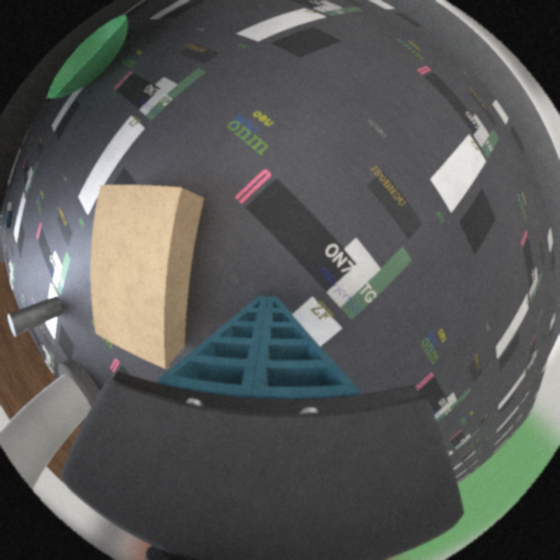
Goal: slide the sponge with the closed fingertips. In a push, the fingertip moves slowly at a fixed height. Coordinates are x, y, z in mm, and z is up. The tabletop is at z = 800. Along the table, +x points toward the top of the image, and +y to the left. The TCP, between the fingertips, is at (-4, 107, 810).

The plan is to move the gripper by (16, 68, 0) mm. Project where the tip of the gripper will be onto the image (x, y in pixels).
(160, 276)

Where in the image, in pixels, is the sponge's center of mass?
(136, 271)

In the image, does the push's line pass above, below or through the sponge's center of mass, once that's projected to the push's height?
Through it

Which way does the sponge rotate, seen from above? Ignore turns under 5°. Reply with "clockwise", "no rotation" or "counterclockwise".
no rotation
